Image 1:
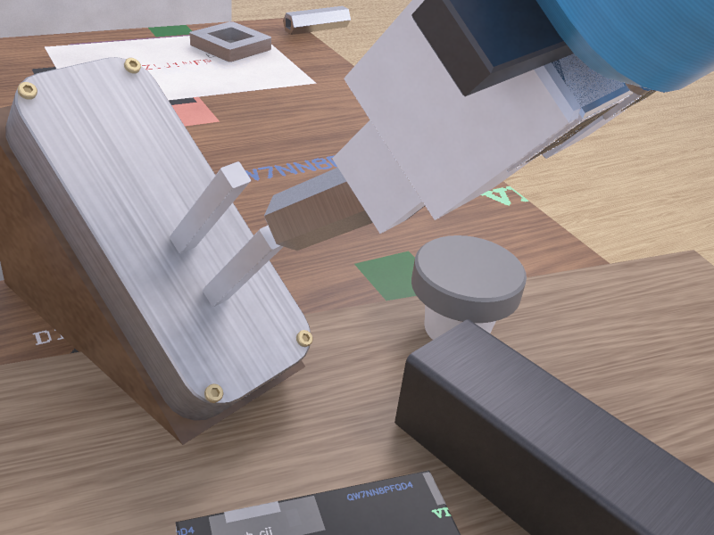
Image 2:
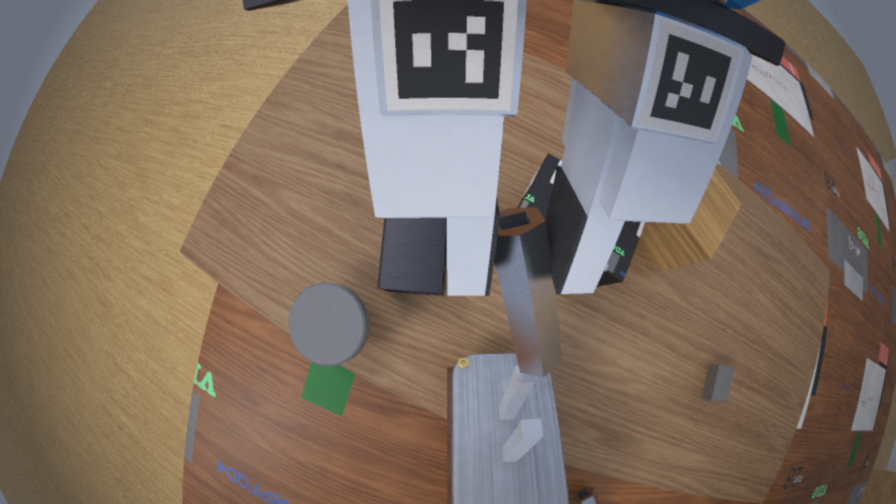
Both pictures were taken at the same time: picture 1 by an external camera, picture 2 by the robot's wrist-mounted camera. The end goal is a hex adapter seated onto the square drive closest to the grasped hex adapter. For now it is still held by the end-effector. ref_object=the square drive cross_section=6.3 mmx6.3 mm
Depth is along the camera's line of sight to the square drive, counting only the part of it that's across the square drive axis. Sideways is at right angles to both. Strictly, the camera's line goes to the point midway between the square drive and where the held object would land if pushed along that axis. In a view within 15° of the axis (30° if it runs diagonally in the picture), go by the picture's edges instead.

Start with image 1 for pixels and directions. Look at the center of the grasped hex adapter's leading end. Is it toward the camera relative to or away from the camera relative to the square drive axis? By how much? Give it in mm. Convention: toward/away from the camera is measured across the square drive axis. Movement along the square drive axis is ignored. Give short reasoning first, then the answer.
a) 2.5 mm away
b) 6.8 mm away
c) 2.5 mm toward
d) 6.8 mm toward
Image 1: leading end at (284, 223), square drive at (274, 235)
Image 2: leading end at (538, 359), square drive at (525, 373)
Let g be the gap along the axis, d the offset away from image 1's camera, and s the offset to the right in image 1
s ≈ -0.4 mm
In image 1 it looks 3.8 mm out along the axis: 0.6 g + 0.8 d = 3.8
In image 2 it looks 5.8 mm out along the axis: 0.46 g - 0.63 d + 0.62 s = 5.8
Solving: g = 9.7 mm, d = -2.5 mm
Answer: c

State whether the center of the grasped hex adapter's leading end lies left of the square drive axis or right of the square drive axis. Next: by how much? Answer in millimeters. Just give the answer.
Left, 0.4 mm

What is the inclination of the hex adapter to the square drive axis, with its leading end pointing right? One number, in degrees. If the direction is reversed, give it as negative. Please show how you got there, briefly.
Leading end at (284, 223)
20 mm back along its center line: (347, 198)
If it were straight, that would be at (322, 185)
The difference has a component of 27.0 px right
At about 4.32 px/mm, that's 27.0 / 4.32 = 6.2 mm
Its tail end leans asin(6.2 / 20) = 18° that way, so its leading end points left
Answer: -18

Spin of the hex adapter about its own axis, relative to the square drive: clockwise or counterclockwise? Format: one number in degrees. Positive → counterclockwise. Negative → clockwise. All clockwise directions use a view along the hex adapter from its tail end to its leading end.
1
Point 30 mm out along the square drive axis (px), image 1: (329, 180)
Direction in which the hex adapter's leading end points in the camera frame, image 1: [-0.79, 0.26, 0.55]
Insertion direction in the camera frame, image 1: [-0.51, 0.39, 0.77]
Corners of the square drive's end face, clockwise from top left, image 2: (515, 366), (533, 365), (535, 382), (517, 383)
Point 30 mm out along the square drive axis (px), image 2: (547, 324)
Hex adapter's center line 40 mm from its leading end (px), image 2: (519, 250)
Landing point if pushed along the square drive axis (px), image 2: (532, 372)
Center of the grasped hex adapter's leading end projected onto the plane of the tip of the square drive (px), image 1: (268, 239)

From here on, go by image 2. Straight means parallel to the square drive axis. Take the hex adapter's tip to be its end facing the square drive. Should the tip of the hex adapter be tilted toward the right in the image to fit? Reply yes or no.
no
